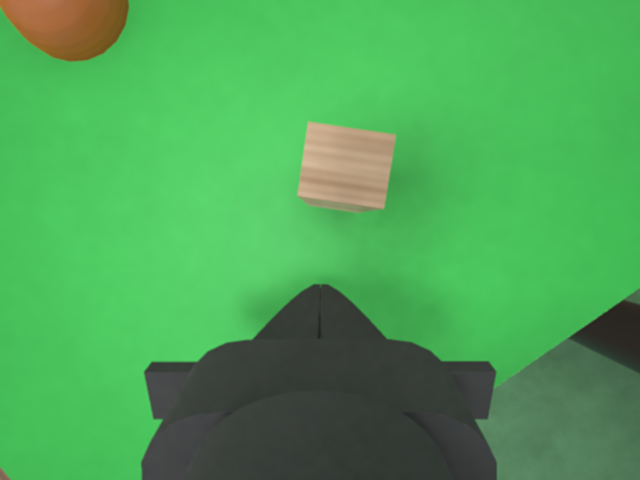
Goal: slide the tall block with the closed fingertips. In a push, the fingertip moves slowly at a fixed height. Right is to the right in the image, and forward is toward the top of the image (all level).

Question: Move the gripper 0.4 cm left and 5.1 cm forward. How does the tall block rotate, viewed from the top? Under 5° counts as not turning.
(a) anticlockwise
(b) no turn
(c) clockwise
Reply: c

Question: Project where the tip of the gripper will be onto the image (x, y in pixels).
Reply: (313, 199)

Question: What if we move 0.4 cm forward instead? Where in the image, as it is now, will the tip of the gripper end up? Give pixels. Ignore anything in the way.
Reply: (320, 289)

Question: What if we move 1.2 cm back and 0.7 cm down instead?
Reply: (320, 315)

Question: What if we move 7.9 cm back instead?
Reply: (320, 440)

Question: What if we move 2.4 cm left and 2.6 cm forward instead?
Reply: (275, 248)

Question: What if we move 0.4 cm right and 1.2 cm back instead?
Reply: (327, 320)
